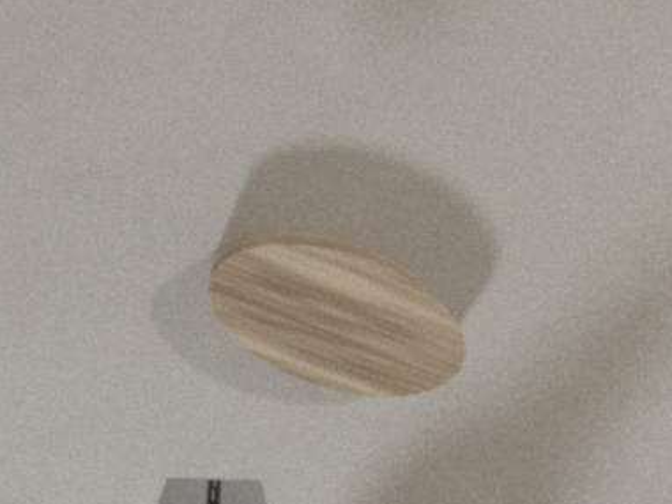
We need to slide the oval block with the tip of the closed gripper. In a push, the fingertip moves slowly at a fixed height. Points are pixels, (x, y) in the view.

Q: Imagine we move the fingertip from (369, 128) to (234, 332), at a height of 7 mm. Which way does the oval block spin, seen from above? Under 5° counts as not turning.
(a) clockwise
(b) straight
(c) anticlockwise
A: c
